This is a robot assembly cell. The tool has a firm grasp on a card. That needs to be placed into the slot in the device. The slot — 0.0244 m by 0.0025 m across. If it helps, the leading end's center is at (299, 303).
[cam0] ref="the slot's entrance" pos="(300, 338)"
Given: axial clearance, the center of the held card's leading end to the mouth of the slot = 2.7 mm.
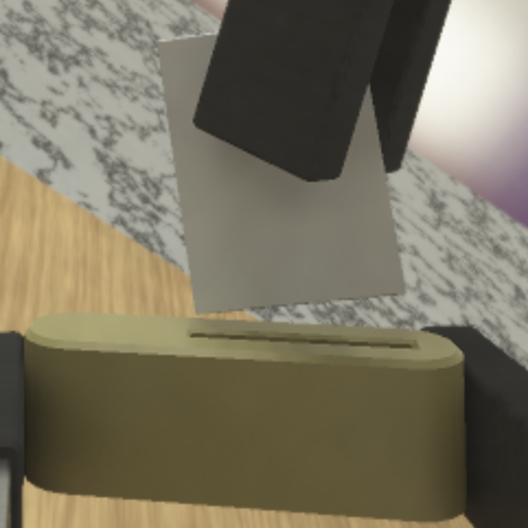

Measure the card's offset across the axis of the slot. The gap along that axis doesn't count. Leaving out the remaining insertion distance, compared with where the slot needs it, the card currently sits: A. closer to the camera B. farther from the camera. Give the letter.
B

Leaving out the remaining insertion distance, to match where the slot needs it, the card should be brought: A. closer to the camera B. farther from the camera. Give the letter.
A

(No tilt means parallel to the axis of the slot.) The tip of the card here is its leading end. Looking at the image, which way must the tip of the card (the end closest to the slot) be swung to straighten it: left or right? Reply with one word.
left

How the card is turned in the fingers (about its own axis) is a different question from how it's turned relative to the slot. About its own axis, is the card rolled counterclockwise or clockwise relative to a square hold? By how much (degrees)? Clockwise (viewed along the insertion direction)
29° counterclockwise

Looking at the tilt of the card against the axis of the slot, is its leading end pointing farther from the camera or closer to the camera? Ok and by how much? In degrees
5° closer

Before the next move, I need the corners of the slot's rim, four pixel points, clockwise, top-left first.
(191, 328), (412, 340), (415, 347), (190, 335)

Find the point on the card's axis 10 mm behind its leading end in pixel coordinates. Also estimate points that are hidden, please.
(285, 214)

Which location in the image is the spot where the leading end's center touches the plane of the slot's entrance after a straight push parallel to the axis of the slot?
(299, 327)
